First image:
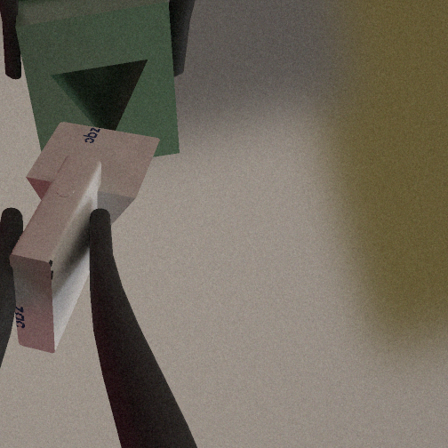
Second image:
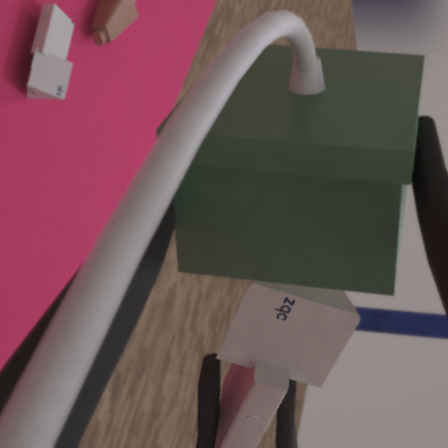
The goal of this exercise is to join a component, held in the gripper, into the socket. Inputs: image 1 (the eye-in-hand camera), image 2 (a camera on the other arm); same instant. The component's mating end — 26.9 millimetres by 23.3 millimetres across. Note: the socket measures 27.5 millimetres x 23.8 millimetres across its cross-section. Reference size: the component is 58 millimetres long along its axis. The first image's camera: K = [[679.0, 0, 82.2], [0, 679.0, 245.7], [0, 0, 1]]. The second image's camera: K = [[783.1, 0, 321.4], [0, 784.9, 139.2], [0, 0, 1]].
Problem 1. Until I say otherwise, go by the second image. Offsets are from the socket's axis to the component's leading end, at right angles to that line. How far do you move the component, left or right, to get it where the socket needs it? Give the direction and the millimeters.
0.8 mm left
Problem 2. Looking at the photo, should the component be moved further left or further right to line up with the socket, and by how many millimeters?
Further left, 0.8 mm
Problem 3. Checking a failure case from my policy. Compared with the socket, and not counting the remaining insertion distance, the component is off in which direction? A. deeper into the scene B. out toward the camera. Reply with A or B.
A
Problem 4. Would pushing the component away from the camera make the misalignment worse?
Yes
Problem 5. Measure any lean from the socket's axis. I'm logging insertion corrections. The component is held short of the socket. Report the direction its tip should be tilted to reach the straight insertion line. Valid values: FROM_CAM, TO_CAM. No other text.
FROM_CAM
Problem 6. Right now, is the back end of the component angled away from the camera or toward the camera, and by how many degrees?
Away from the camera, 8 degrees
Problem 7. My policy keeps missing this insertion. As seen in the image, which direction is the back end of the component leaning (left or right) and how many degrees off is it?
Left, 20 degrees
